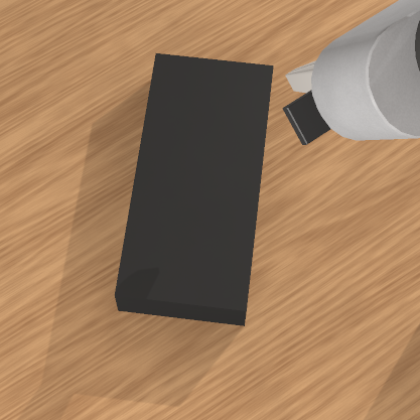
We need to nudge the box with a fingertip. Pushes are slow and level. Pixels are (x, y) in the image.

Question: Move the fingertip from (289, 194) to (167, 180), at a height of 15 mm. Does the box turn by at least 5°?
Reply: No
